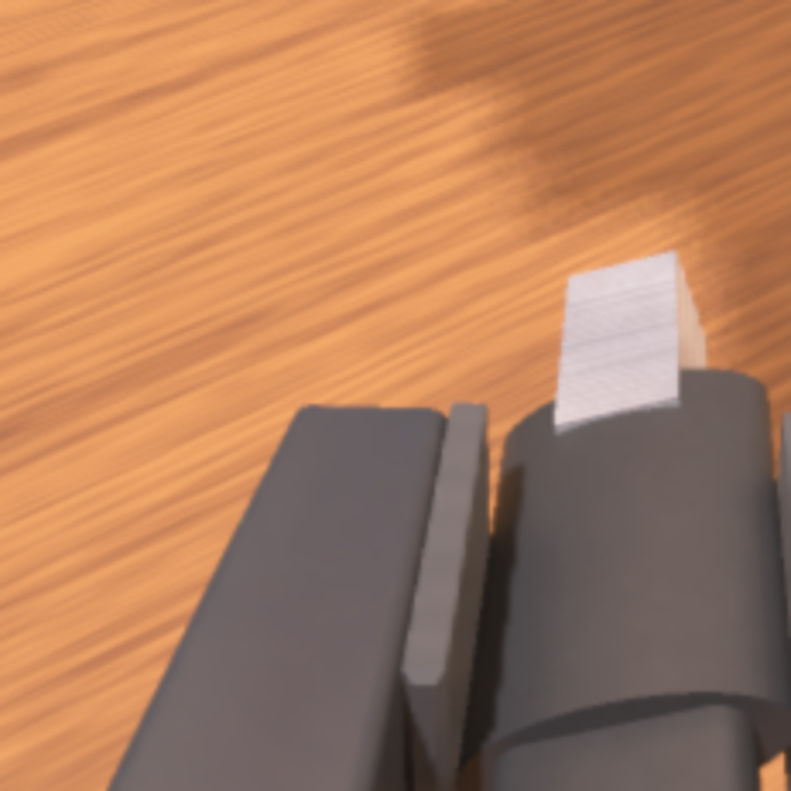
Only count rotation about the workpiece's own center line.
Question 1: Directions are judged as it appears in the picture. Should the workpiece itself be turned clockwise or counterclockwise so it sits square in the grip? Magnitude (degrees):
17.9 degrees clockwise
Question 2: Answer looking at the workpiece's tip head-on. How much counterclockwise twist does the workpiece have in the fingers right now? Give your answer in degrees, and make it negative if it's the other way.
-17.9
